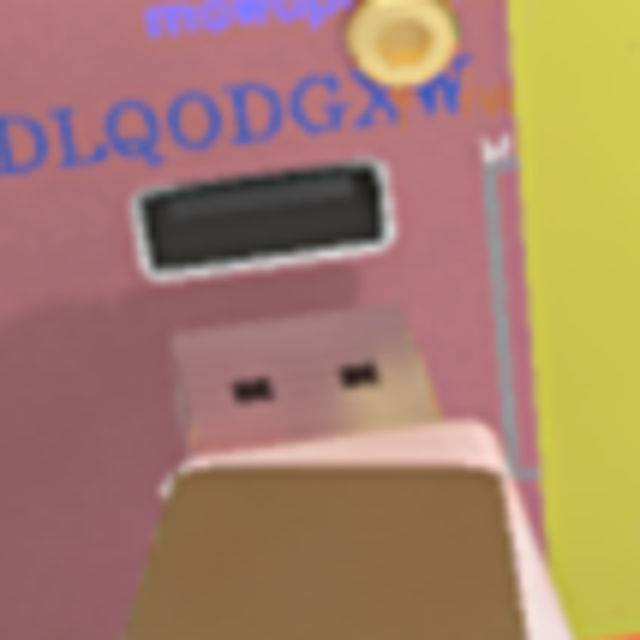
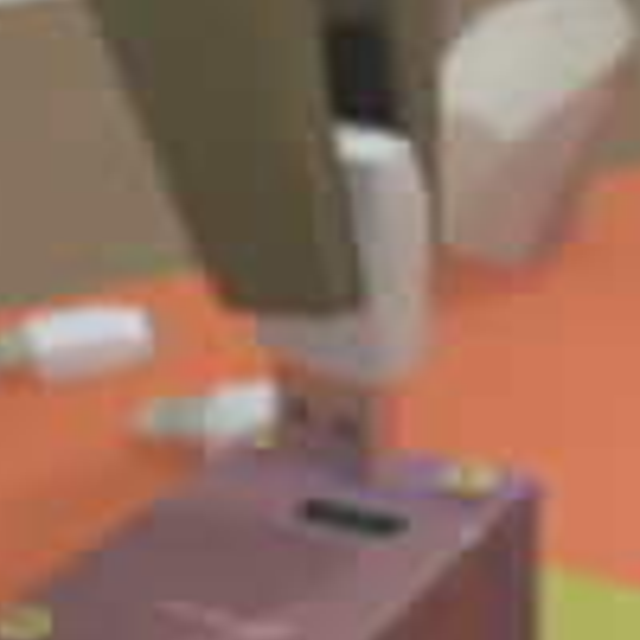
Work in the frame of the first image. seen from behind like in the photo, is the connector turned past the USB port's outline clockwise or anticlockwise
clockwise
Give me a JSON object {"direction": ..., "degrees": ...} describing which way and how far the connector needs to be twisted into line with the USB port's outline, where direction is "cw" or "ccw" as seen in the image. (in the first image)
{"direction": "ccw", "degrees": 4}
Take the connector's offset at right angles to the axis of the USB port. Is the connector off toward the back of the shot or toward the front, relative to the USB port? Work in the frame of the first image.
Toward the back
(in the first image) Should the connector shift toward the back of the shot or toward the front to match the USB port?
Toward the front
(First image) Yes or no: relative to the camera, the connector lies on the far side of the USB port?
Yes
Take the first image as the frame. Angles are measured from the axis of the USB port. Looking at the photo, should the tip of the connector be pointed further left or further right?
It should be pointed further right.
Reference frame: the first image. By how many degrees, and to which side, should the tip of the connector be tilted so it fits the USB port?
6° to the right
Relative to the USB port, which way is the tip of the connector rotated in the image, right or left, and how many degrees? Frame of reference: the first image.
Left, 6 degrees
